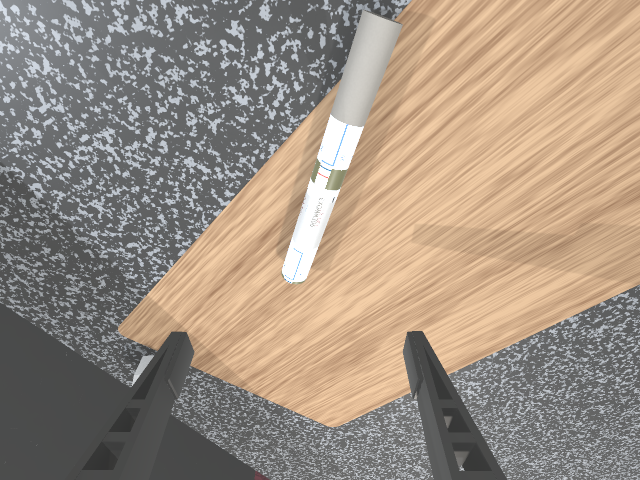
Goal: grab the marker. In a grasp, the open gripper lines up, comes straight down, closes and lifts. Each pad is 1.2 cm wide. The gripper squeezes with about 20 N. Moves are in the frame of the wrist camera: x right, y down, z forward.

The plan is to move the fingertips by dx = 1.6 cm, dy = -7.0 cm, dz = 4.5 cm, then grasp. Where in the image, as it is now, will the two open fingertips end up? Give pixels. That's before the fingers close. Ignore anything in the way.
(257, 175) and (414, 173)

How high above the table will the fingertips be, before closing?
0.8 cm

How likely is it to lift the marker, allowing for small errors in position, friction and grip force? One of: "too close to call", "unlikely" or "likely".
too close to call
